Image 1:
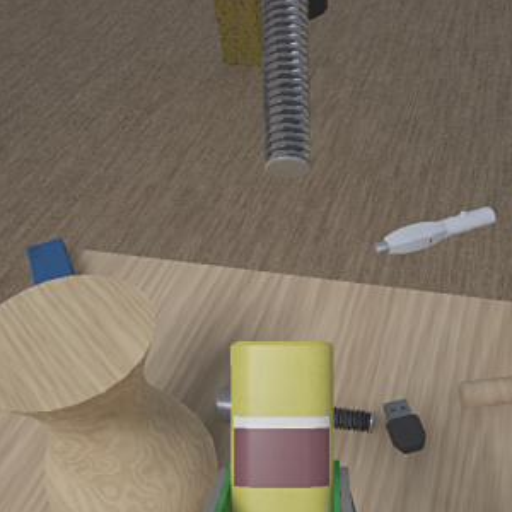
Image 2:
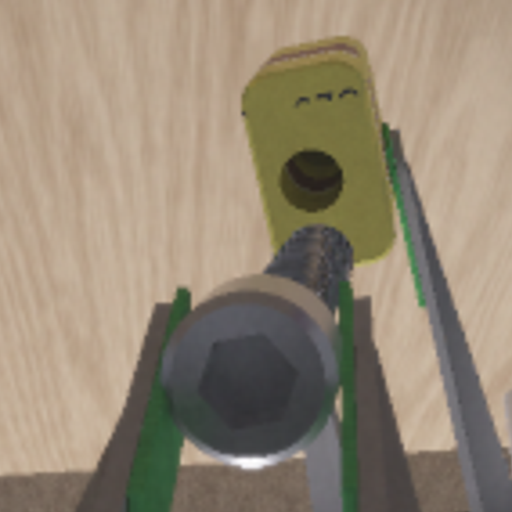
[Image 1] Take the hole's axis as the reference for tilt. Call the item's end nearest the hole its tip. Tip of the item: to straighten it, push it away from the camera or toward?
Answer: Away
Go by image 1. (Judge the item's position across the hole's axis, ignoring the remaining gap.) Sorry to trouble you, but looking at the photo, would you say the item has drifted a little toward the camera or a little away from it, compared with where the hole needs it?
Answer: toward
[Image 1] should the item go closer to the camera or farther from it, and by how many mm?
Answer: farther from the camera, 5 mm
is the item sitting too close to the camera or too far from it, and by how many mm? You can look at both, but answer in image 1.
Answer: too close to the camera, 5 mm
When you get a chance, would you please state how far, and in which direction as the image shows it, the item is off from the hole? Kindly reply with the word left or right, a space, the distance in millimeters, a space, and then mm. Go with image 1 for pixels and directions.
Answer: right 2 mm
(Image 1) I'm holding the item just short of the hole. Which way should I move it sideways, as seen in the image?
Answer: Left.
